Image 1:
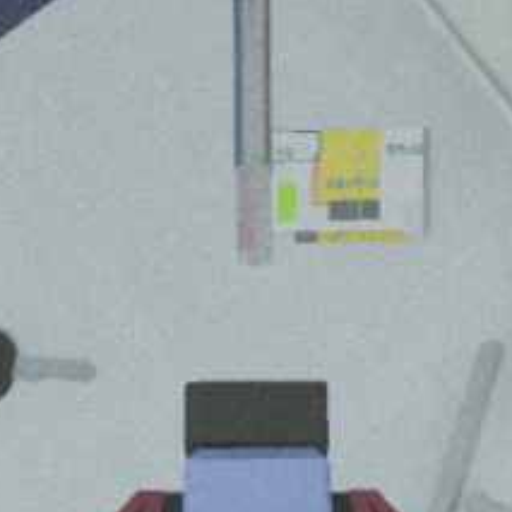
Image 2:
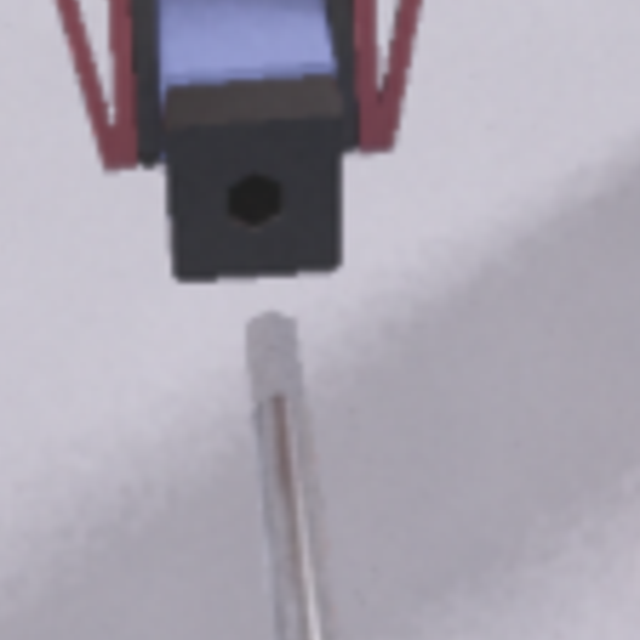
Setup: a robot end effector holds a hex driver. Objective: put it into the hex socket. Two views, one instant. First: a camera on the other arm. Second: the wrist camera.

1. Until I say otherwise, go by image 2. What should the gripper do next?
It's lined up and straight, so slide it straight in.
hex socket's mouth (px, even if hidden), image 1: (255, 409)
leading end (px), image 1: (254, 258)
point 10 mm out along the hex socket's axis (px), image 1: (255, 315)
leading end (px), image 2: (270, 331)
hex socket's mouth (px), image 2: (255, 202)
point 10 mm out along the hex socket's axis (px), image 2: (264, 279)
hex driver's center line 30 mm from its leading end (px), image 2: (303, 618)
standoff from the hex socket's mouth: 16.3 mm
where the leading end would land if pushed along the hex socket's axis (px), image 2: (255, 202)
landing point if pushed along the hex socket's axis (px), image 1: (255, 409)
